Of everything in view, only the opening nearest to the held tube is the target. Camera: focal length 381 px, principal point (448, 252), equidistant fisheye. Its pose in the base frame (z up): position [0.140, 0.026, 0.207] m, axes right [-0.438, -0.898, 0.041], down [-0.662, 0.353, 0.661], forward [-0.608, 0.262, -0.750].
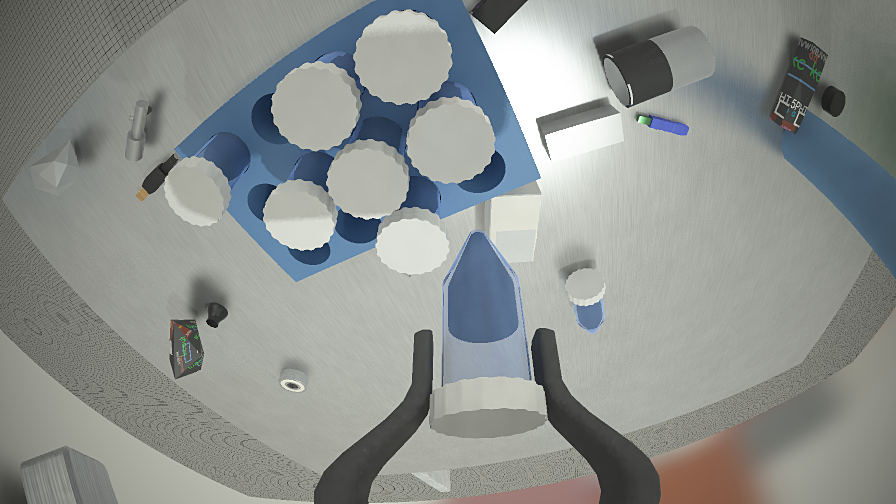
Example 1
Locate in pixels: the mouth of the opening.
(479, 170)
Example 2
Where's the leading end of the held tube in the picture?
(477, 235)
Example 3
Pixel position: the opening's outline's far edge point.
(483, 192)
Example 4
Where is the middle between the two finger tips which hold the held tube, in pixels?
(483, 337)
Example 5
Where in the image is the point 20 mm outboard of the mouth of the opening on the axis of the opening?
(483, 191)
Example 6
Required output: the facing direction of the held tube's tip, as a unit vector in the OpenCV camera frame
[0.00, -0.76, 0.65]
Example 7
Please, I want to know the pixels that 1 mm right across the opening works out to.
2.0
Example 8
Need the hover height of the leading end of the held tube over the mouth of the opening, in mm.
55.8
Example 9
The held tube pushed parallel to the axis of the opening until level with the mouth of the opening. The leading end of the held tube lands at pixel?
(466, 165)
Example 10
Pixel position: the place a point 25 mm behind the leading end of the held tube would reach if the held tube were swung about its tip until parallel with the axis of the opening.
(484, 282)
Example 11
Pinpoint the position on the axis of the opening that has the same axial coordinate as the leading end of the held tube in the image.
(494, 240)
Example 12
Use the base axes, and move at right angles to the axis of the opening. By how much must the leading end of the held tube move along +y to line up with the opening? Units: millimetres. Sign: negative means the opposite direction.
-4.8
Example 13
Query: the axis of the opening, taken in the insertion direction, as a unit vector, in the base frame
[0.00, 0.00, -1.00]
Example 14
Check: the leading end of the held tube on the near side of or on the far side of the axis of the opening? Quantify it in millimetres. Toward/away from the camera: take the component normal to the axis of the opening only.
4.0 mm to the near side
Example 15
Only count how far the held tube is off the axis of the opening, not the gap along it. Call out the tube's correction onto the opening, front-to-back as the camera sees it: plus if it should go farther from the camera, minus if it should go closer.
+4.0 mm
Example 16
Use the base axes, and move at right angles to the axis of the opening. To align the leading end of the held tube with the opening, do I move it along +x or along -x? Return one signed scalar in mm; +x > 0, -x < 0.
-5.3
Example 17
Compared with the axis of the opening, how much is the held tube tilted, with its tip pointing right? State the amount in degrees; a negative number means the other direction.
4
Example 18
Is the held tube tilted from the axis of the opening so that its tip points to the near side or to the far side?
Near side
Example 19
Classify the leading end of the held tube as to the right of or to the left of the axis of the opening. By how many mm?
6.0 mm left
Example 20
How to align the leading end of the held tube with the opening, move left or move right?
Right
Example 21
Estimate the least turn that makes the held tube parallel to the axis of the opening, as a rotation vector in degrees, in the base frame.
[5, 6, 0]
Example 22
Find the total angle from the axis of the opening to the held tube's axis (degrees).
8
